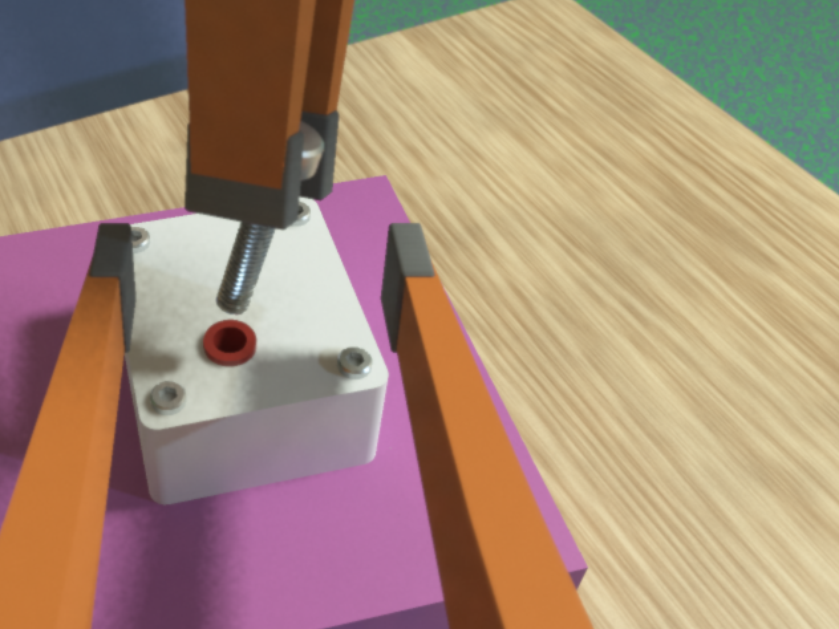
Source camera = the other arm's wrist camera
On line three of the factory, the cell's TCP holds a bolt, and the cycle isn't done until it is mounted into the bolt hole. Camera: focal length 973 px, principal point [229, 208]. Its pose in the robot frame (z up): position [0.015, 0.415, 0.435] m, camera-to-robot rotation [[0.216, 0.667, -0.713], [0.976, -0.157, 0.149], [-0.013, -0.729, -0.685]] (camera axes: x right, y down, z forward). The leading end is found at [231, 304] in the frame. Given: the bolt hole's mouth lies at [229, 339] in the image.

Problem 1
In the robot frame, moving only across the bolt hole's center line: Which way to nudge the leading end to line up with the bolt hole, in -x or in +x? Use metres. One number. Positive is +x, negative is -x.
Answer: -0.002

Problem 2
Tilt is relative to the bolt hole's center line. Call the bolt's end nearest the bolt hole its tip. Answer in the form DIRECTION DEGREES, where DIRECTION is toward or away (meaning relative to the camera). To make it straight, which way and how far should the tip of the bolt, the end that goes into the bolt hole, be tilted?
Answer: away 8

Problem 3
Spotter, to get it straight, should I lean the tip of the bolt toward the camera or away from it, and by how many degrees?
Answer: Away from the camera, 8°

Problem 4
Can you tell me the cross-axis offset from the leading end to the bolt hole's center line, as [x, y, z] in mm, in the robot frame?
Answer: [-2.3, 0.1, 0.0]

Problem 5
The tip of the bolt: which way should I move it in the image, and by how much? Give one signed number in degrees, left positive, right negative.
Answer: -15°

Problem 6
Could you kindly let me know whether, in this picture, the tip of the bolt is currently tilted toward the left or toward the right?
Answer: The tip is tilted toward the left.

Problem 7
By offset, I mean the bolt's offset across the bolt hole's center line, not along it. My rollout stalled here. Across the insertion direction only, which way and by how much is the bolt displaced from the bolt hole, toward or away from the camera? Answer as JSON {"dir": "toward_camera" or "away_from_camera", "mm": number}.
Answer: {"dir": "toward_camera", "mm": 2}

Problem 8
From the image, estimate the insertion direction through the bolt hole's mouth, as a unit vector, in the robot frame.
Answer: [0.00, 0.00, -1.00]
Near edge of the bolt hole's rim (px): [230, 353]
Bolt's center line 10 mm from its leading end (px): [246, 260]
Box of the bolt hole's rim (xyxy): [213, 326, 246, 353]
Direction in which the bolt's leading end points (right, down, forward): [-0.25, 0.79, 0.55]
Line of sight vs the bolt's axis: 51°
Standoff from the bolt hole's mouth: 0.012 m
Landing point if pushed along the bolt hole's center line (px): [232, 349]
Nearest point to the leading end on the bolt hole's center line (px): [229, 294]
